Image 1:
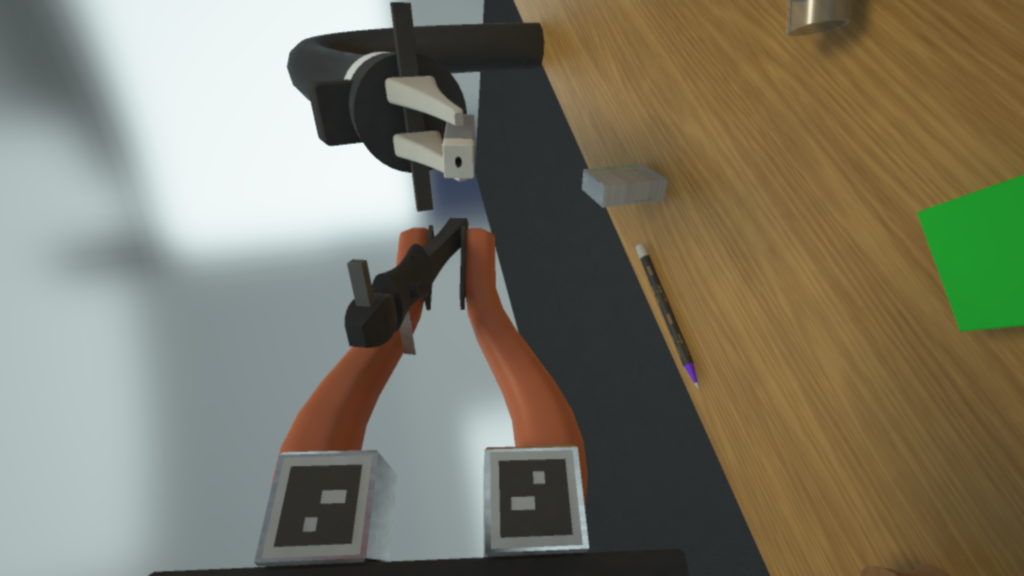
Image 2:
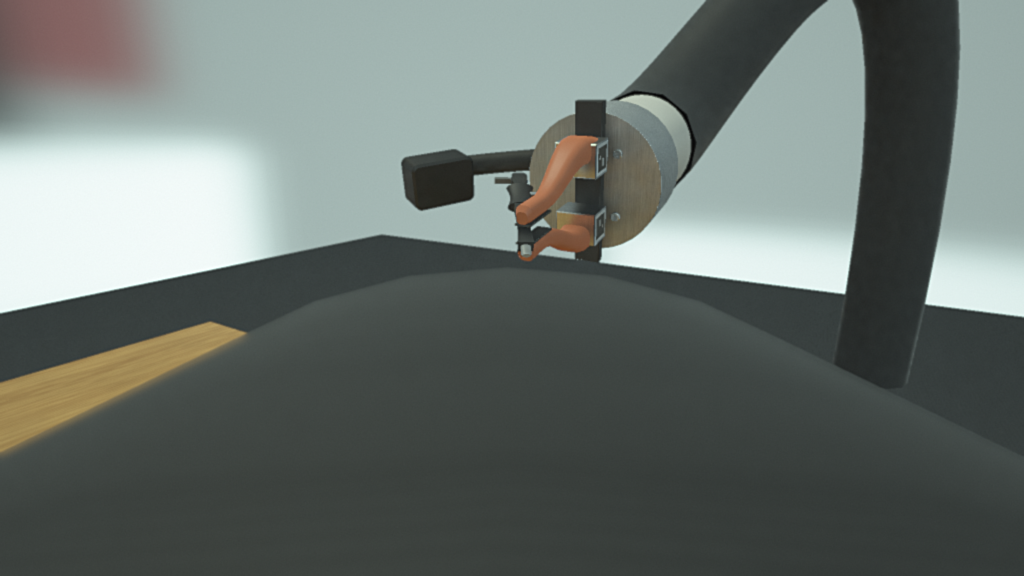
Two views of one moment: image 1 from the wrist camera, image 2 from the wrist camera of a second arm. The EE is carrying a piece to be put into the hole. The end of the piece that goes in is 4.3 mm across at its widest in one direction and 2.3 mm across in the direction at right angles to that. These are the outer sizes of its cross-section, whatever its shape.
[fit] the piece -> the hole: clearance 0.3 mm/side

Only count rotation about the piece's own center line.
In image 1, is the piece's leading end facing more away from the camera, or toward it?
Away
